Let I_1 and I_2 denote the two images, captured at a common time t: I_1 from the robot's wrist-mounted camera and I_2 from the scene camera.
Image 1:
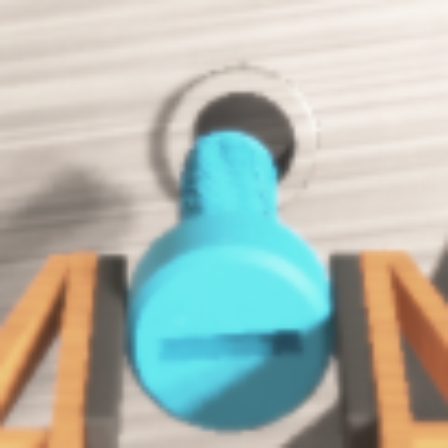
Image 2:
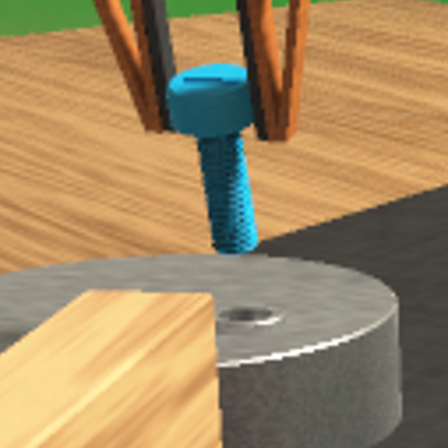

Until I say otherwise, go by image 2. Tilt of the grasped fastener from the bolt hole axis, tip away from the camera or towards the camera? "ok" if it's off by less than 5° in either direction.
away
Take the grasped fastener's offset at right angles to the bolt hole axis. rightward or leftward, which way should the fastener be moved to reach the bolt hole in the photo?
rightward
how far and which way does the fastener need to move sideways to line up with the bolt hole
1.1 mm right
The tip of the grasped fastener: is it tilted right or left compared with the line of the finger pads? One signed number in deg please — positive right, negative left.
0
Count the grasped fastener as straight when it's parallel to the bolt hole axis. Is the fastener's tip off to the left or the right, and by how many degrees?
The right, 5°
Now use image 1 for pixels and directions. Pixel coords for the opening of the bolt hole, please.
[241, 145]
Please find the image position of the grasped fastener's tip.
[227, 174]
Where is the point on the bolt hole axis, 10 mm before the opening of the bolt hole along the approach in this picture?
[239, 162]
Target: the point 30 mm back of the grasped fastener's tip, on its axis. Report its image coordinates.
[229, 341]
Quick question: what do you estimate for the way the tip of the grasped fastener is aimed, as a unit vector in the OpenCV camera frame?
[0.05, -0.45, 0.89]
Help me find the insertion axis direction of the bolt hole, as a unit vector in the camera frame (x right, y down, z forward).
[0.09, -0.21, 0.97]
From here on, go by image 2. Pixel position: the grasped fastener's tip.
[235, 245]
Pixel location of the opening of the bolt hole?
[245, 314]
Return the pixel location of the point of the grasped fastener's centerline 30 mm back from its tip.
[210, 84]
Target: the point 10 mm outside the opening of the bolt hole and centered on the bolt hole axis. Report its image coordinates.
[242, 257]
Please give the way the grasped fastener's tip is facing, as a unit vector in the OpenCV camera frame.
[0.08, 0.85, 0.53]
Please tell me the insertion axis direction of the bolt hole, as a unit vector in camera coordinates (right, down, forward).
[0.02, 0.95, 0.30]
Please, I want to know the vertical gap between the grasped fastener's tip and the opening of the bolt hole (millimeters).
12.2 mm
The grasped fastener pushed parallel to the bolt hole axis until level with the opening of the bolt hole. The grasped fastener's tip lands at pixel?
[239, 314]
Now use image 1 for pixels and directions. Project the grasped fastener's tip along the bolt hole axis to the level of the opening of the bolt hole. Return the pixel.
[231, 152]
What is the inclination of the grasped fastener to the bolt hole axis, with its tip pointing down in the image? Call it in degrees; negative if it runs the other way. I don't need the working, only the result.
-15
